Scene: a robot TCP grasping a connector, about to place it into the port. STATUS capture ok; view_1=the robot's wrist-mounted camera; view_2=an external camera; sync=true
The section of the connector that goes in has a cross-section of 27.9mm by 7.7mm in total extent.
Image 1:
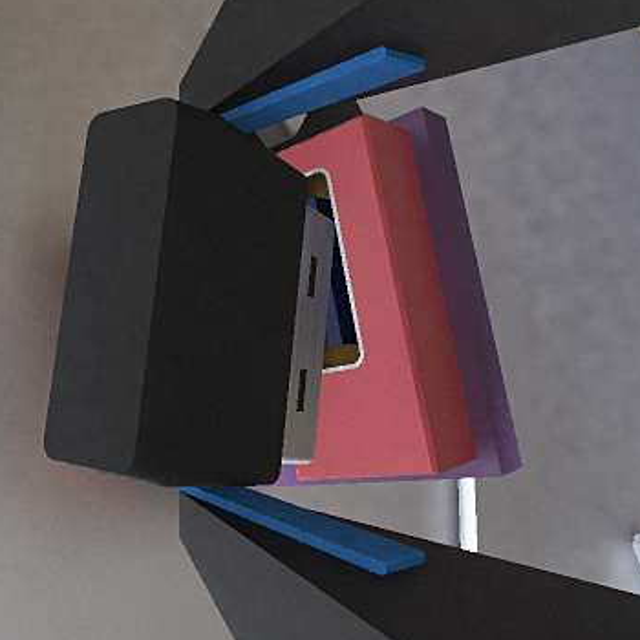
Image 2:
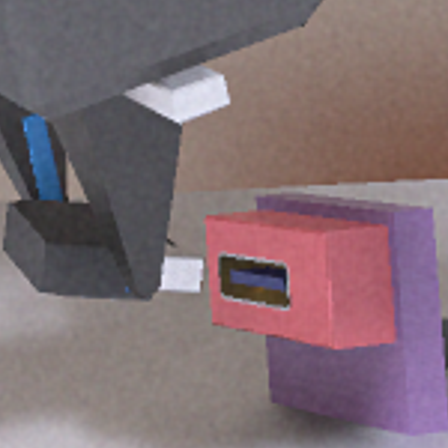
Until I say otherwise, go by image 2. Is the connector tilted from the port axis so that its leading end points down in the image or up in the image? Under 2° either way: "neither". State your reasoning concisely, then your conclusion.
Leading end at [181, 254]
30 mm back along its center line: [31, 246]
If it were straight, that would be at [39, 269]
The difference has a component of 23.9 px up in the image
At about 5.33 px/mm, that's 23.9 / 5.33 = 4.5 mm
Its back end leans asin(4.5 / 30) = 9° that way, so its leading end points down in the image
So: down
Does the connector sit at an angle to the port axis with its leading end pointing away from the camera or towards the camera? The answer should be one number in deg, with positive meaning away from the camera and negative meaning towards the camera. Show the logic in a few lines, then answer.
If it were straight, the connector would be seen about 64° from end-on
It's seen about 72° from end-on
Its back end leans 72 - 64 = 8° away from the camera, so its leading end points towards the camera
So: -8
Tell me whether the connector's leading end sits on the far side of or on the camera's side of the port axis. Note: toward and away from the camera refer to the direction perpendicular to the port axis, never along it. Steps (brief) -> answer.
Image 2: leading end at [181, 254], port at [253, 280]
Image 1: leading end at [295, 338], port at [318, 270]
Let g be the gap along the axis, d the offset away from image 2's camera, and s the offset downward in image 2
s ≈ -6.6 mm
In image 2 it looks 13.1 mm out along the axis: 0.89 g + 0.46 d = 13.1
In image 1 it looks 7.9 mm across the axis (down is positive): -0.91 d + 0.42 s = 7.9
Solving: g = 20.8 mm, d = -11.7 mm
So: camera's side
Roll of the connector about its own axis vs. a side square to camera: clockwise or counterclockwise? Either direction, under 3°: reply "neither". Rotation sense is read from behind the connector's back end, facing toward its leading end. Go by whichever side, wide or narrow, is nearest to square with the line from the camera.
clockwise
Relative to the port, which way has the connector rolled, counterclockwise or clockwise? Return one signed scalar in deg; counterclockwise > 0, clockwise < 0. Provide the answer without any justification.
-12
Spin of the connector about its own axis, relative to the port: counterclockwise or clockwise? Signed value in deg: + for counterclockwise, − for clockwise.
-12
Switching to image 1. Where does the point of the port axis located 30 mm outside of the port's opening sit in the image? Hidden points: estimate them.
[177, 260]
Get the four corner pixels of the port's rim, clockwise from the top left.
[279, 187], [325, 169], [361, 362], [312, 371]
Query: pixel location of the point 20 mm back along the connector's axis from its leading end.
[192, 305]
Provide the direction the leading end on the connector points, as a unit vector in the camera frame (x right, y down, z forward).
[0.62, 0.18, 0.76]
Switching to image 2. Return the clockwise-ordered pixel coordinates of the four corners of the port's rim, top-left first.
[218, 254], [286, 265], [289, 308], [221, 295]
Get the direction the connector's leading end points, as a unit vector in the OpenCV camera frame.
[0.98, 0.08, 0.19]
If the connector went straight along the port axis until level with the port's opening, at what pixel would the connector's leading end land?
[277, 244]
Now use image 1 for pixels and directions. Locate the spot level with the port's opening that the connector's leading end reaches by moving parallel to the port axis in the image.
[382, 333]
